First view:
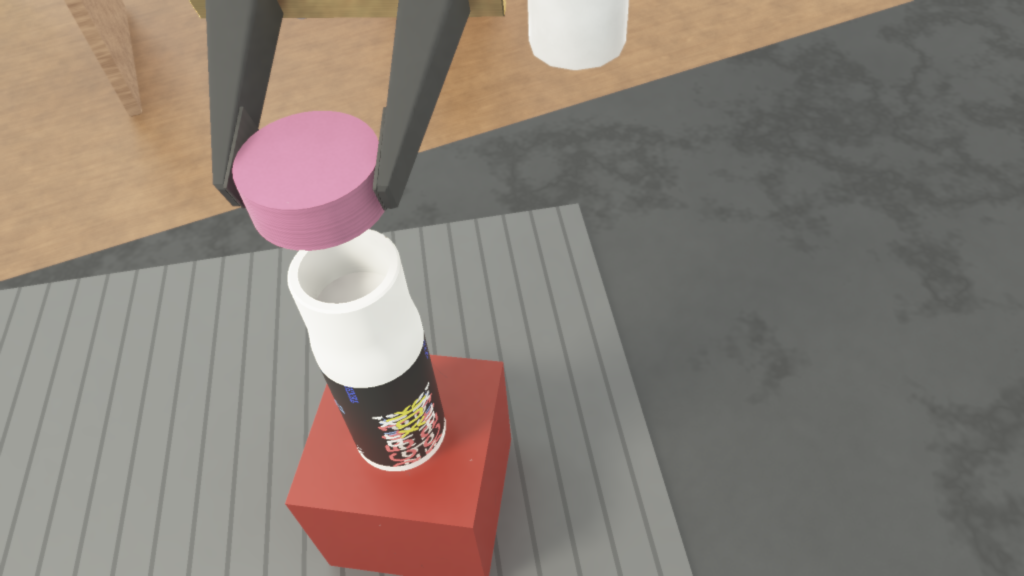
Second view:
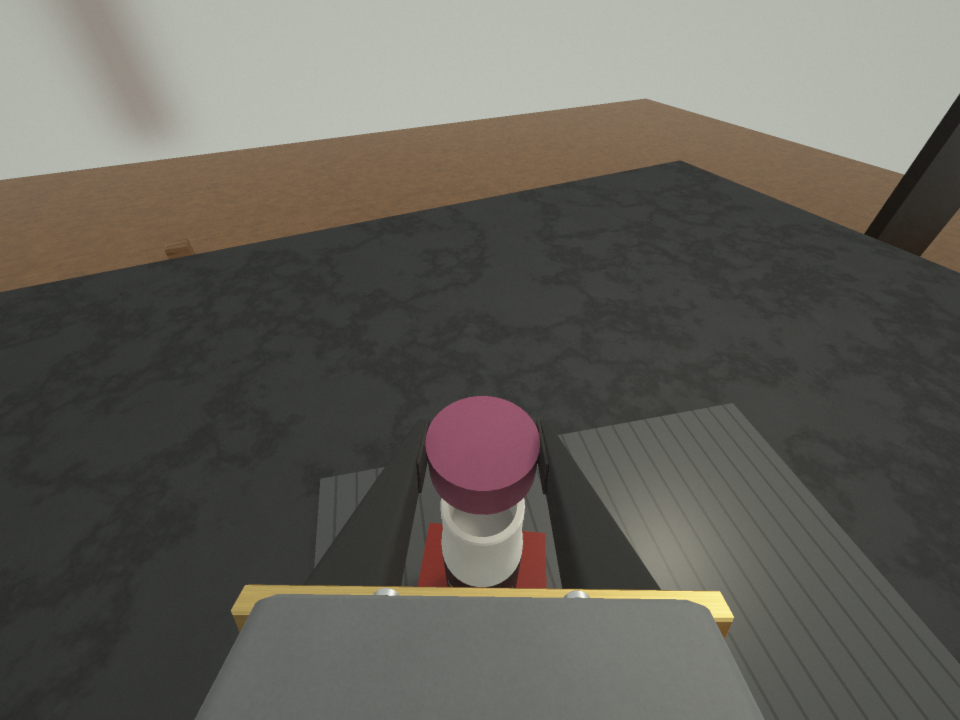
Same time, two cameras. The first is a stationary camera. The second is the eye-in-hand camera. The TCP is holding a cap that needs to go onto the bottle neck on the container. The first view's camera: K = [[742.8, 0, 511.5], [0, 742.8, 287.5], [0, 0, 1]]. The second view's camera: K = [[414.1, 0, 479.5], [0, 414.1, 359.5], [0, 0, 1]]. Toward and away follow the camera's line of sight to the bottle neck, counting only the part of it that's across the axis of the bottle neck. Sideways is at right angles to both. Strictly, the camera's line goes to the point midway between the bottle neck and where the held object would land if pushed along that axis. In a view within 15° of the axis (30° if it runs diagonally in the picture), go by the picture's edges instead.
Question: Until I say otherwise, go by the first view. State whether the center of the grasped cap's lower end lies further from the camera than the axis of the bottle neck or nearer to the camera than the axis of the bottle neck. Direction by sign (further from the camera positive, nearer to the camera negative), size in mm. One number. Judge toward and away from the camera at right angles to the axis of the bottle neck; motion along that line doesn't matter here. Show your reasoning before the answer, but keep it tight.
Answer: The first view: bottom at (321, 199), bottle neck at (343, 267)
The second view: bottom at (482, 464), bottle neck at (482, 502)
Let g be the gap along the axis, d the offset away from the first view's camera, and s the offset to the right in the first view
s ≈ 0.3 mm
In the first view it looks 18.7 mm out along the axis: 0.68 g + 0.73 d = 18.7
In the second view it looks 12.4 mm out along the axis: 0.46 g - 0.8 d - 0.39 s = 12.4
Solving: g = 27.4 mm, d = 0.1 mm
=> 0.1

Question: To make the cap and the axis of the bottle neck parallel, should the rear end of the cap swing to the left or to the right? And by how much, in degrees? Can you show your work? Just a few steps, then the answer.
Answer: Bottom at (321, 199)
10 mm back along its center line: (311, 171)
If it were straight, that would be at (311, 171)
The difference has a component of 0.0 px to the right
At about 4.02 px/mm, that's 0.0 / 4.02 = 0.0 mm
Its rear end leans asin(0.0 / 10) = 0° that way
=> 0°

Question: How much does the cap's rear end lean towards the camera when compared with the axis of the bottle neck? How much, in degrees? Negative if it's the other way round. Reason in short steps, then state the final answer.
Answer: Bottom at (321, 199)
10 mm back along its center line: (311, 171)
If it were straight, that would be at (311, 171)
The difference has a component of 0.0 px nearer to the camera
At about 2.59 px/mm, that's 0.0 / 2.59 = 0.0 mm
Its rear end leans asin(0.0 / 10) = 0° that way
=> 0
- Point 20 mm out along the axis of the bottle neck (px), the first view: (327, 219)
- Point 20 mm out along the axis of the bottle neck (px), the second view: (482, 475)
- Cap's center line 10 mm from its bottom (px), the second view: (482, 447)
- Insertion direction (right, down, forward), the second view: [0.00, 0.73, 0.69]
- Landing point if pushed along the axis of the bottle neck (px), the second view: (482, 503)
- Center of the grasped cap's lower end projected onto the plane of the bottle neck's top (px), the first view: (344, 266)

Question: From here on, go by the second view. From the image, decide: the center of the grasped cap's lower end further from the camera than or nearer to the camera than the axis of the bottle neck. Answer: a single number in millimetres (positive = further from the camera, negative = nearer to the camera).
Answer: -0.3
